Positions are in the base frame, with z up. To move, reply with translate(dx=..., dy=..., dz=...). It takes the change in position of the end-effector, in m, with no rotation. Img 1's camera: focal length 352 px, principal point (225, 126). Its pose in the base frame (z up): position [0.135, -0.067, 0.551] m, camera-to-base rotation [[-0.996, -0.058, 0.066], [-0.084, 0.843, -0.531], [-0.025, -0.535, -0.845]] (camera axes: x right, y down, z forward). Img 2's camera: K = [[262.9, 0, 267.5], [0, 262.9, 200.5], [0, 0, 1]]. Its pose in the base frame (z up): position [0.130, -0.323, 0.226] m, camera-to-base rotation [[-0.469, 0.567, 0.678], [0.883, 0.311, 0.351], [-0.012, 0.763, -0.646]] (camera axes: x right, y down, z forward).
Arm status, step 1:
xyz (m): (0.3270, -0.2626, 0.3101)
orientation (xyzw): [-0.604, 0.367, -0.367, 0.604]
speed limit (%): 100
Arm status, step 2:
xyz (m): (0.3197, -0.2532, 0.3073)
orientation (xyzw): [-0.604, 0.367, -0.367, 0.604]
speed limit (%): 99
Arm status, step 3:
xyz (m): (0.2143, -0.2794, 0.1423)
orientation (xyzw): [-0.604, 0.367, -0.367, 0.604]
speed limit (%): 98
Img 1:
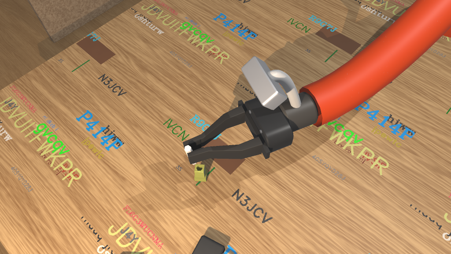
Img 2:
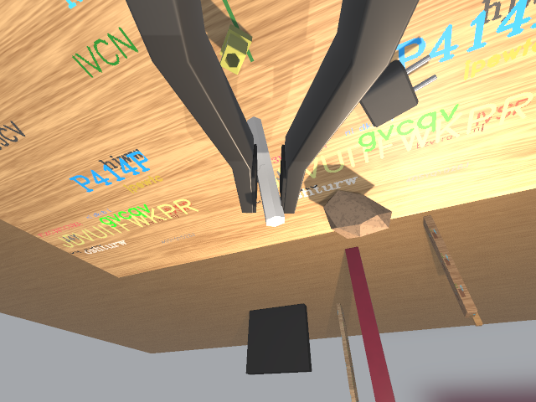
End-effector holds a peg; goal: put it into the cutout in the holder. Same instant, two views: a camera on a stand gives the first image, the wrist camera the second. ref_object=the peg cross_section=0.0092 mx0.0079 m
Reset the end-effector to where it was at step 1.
translate(dx=0.1127, dy=0.0168, dz=0.1678)
